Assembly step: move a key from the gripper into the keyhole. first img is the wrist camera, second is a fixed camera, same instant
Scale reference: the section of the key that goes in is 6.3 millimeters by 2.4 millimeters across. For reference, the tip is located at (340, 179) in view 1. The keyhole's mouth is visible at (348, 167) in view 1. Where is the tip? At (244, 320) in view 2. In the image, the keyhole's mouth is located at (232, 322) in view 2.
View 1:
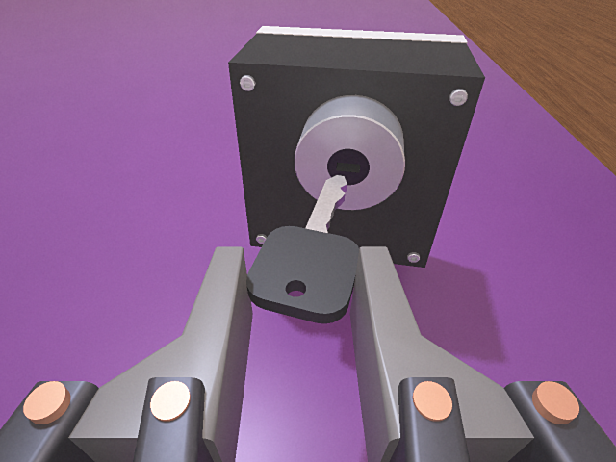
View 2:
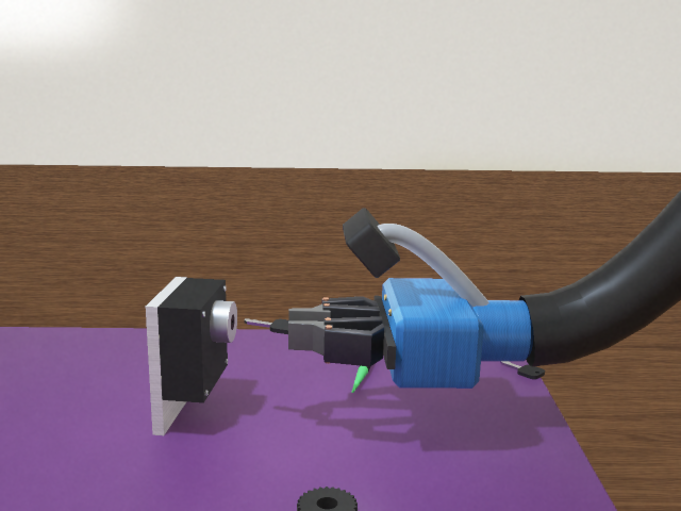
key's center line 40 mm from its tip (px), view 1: (294, 297)
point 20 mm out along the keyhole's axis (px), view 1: (341, 210)
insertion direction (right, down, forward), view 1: [0.17, -0.64, 0.75]
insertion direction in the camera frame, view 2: [-0.99, -0.05, 0.11]
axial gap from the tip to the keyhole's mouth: 10 mm
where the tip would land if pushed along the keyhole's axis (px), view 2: (232, 320)
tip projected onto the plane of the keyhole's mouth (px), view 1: (343, 160)

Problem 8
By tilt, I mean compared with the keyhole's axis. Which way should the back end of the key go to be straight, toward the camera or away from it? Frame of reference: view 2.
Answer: Away from the camera, by 5.9°.

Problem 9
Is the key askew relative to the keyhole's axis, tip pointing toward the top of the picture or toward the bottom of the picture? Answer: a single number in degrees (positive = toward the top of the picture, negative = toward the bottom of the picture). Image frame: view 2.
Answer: +4.6

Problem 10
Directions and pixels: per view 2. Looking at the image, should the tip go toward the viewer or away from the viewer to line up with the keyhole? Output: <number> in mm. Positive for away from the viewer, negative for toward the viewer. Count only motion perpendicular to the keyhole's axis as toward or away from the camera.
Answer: +2

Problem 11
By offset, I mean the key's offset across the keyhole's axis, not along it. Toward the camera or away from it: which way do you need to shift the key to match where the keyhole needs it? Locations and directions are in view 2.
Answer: Away

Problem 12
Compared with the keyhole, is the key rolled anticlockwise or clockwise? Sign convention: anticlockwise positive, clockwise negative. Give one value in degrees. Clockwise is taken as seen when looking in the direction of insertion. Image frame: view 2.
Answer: 0.0

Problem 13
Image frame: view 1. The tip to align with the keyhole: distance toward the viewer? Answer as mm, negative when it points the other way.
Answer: -2

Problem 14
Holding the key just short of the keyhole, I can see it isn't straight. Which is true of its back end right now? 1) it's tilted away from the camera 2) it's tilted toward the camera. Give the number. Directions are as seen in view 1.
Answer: 1
